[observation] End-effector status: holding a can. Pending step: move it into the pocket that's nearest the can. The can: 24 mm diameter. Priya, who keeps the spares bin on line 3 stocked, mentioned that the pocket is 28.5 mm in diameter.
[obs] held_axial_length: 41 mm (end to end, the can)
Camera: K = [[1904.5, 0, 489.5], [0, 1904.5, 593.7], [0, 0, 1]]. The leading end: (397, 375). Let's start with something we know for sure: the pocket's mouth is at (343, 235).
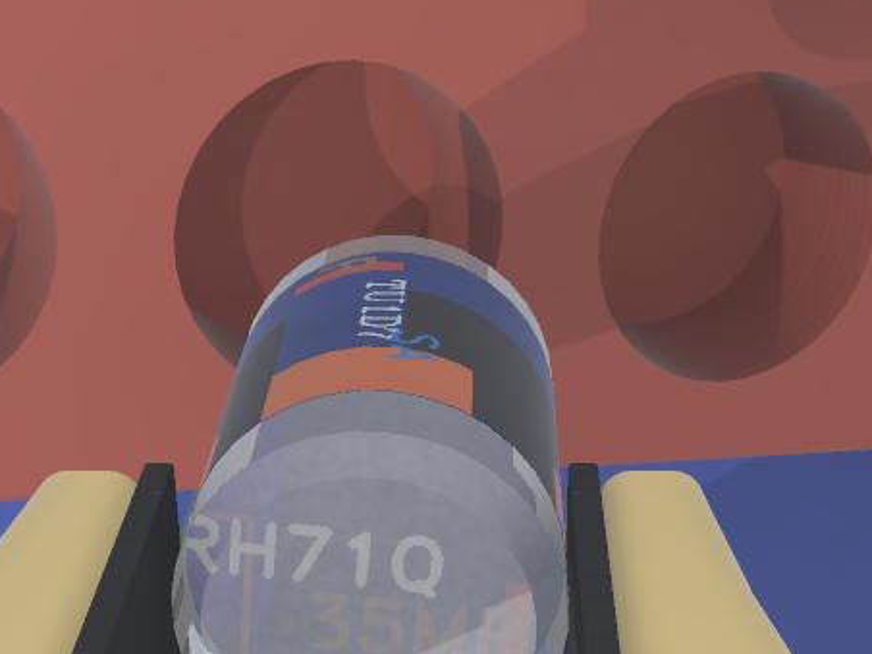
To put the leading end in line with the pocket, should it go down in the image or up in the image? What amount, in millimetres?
Up, 7.3 mm
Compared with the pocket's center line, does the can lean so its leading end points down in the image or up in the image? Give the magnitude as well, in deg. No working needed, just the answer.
Up, 1°
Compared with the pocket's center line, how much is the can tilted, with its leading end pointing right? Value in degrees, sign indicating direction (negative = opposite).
22
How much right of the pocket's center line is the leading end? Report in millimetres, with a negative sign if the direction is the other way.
-0.3
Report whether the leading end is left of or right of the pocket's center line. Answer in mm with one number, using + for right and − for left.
-0.3
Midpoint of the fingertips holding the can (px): (375, 584)
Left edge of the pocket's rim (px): (174, 254)
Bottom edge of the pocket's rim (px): (349, 396)
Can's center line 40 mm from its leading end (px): (369, 623)
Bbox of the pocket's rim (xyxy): [175, 61, 502, 397]
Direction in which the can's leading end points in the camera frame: [0.00, -0.47, 0.88]
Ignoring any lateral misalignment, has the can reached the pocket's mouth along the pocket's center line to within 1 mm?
No
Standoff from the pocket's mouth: 14.2 mm
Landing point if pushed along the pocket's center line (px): (342, 320)
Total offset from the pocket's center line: 7.3 mm
